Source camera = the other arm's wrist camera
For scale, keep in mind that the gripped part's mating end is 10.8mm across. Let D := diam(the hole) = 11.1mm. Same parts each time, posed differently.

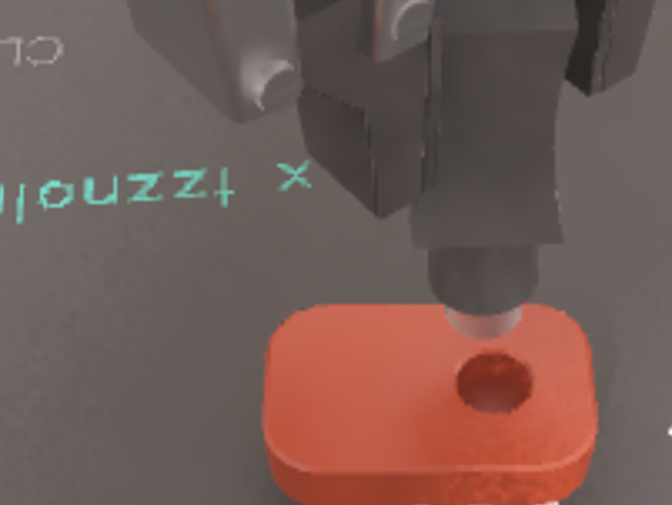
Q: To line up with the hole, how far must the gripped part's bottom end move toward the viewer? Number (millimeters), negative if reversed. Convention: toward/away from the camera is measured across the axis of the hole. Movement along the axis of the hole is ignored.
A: 3.9

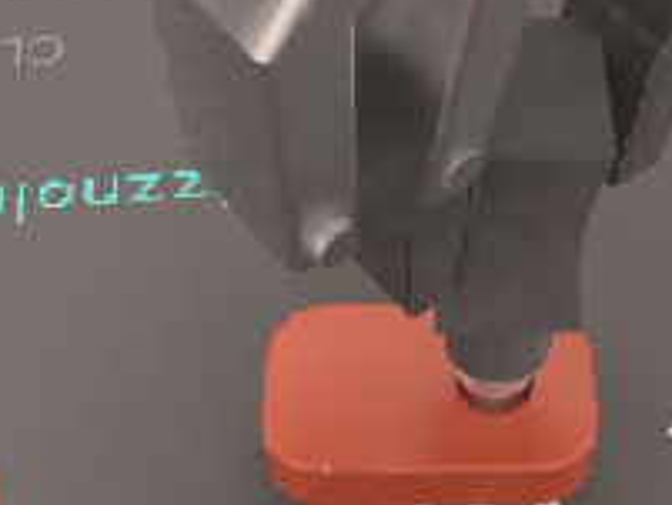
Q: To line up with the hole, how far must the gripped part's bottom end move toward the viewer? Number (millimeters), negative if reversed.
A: 0.0

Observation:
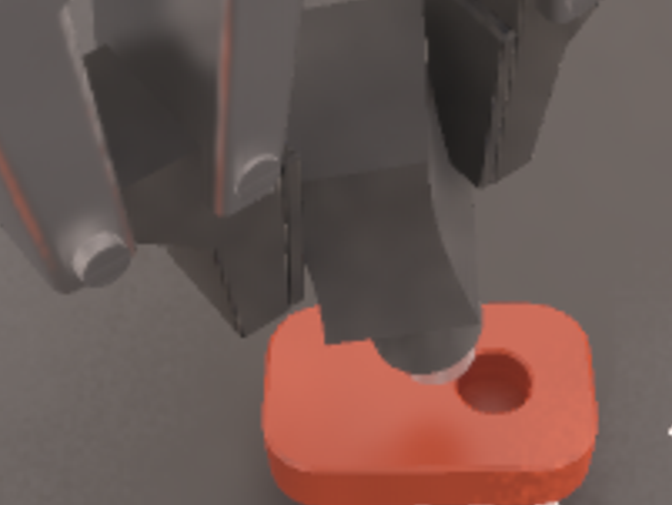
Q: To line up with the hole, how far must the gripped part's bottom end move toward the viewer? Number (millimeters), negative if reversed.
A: -4.4

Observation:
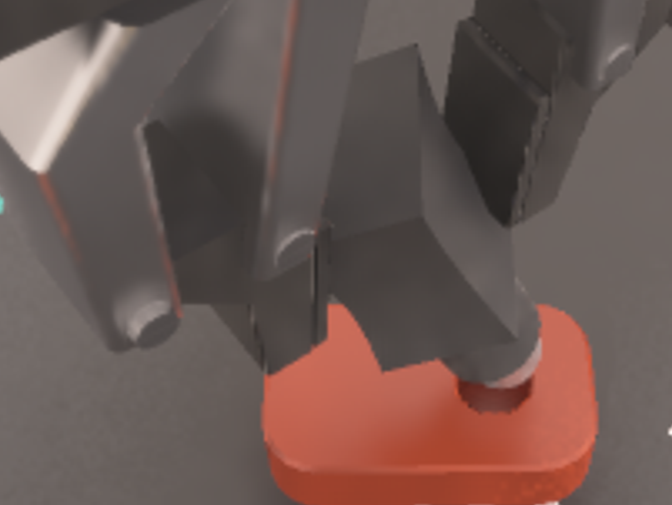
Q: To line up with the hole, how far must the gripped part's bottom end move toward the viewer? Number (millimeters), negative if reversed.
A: 1.3

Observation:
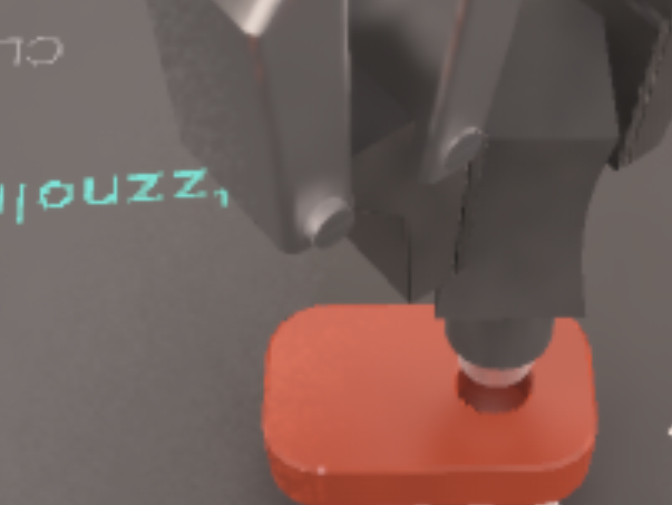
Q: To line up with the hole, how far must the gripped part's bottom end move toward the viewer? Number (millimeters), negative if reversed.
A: 0.0

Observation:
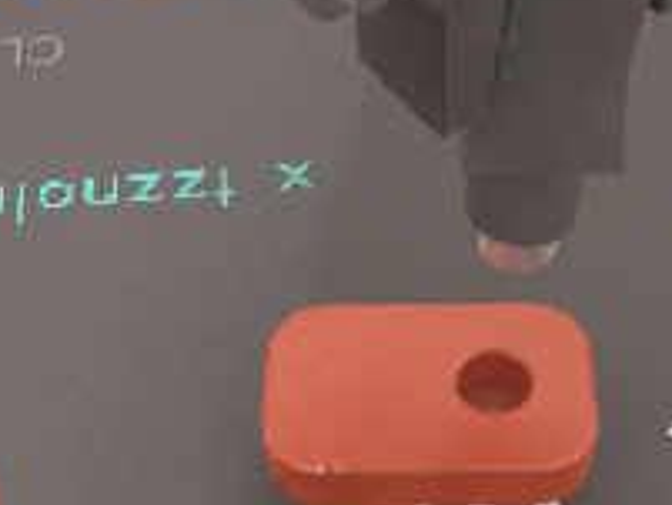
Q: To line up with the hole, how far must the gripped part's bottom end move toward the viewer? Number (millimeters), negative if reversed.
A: 5.8

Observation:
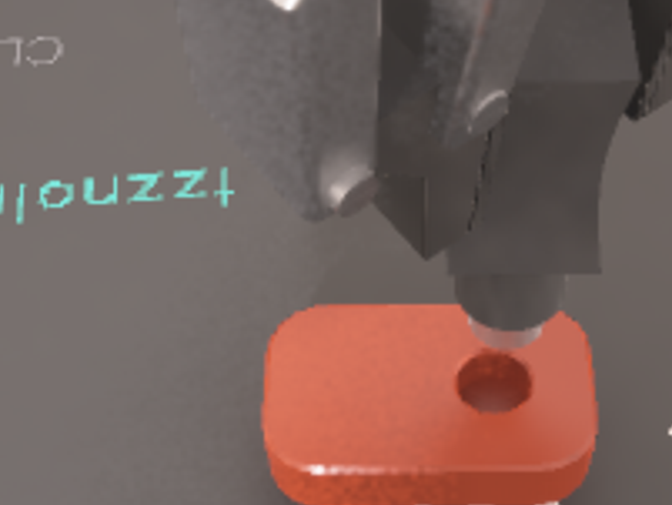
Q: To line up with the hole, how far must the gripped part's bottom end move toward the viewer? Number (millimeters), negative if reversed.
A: 2.2

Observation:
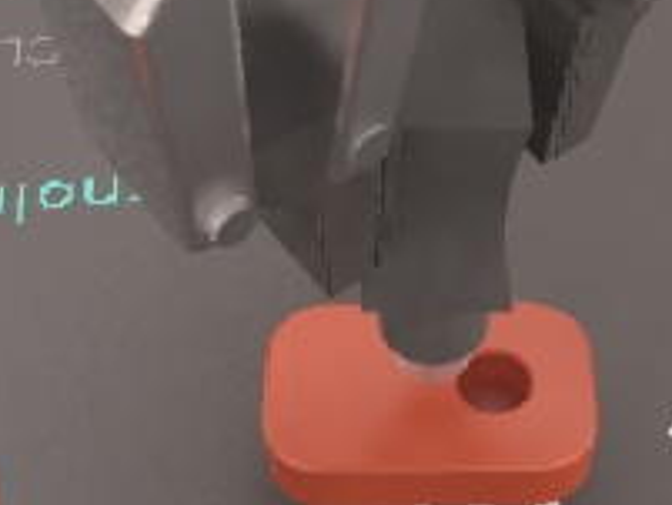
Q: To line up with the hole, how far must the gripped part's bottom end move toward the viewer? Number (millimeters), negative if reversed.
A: -1.1
